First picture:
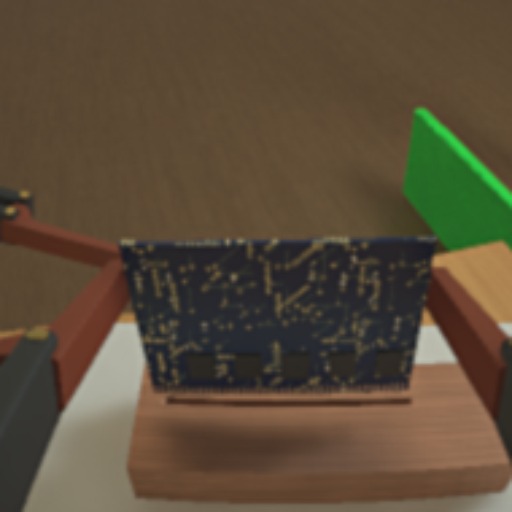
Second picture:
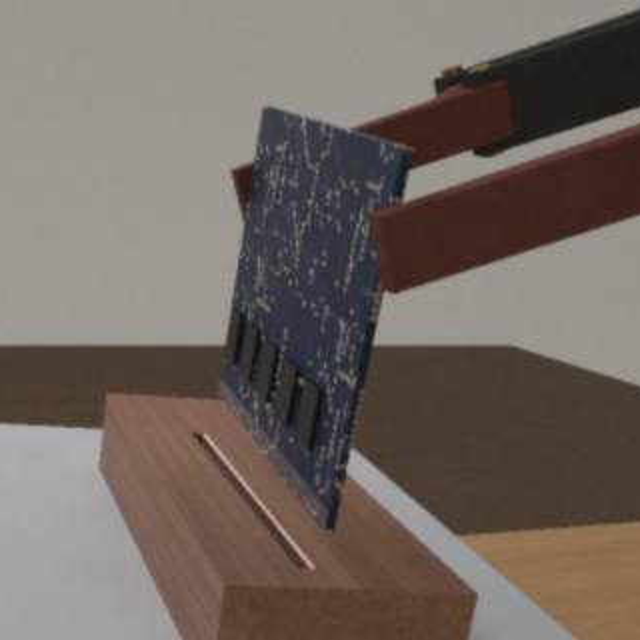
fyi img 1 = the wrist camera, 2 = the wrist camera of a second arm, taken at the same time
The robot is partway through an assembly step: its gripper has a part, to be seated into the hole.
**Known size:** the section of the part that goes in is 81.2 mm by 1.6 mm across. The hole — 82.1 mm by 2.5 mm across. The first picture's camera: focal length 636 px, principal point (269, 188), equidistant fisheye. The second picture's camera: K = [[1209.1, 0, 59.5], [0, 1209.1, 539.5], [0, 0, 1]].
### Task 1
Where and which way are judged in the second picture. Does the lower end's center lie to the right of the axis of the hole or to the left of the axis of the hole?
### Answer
Right
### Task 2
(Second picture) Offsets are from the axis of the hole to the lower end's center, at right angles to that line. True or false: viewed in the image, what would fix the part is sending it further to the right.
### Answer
False
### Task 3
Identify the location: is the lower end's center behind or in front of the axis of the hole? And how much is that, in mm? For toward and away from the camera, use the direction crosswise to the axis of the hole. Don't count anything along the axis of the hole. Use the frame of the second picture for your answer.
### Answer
In front, 2 mm
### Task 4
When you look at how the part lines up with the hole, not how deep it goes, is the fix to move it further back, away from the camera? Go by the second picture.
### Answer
Yes
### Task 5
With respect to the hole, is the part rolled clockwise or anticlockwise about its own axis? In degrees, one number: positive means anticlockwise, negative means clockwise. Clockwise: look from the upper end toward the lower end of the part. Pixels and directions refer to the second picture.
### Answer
-1
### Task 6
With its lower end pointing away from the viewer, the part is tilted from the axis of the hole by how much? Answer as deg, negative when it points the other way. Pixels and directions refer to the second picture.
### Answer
+2
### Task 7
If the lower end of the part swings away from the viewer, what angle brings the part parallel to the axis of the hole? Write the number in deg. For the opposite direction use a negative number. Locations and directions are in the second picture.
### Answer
-2
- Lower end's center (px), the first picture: (280, 393)
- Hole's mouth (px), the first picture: (288, 403)
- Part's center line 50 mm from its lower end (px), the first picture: (277, 277)
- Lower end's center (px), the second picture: (266, 453)
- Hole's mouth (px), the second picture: (243, 489)
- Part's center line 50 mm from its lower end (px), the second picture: (312, 194)
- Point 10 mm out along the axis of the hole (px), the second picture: (250, 442)
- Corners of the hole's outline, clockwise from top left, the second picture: (193, 433), (204, 434), (310, 565), (296, 564)
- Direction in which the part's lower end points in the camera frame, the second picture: [-0.10, 0.91, 0.39]
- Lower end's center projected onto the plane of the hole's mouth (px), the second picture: (260, 495)
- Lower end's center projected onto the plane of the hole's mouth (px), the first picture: (280, 409)
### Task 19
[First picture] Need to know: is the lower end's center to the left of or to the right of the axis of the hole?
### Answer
Left
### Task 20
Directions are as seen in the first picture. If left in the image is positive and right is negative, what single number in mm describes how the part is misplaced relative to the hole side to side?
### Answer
+3 mm
